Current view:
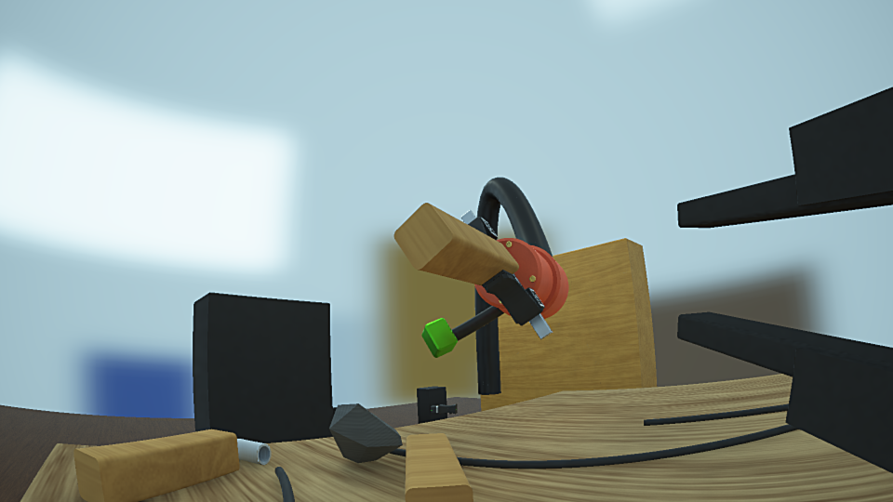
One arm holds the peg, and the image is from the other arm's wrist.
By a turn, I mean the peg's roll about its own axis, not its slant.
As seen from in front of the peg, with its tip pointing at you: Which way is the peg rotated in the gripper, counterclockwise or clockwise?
Counterclockwise
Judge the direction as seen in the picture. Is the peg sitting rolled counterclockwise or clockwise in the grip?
Counterclockwise
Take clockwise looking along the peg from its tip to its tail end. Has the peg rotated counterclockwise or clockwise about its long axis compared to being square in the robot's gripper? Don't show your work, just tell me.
Counterclockwise
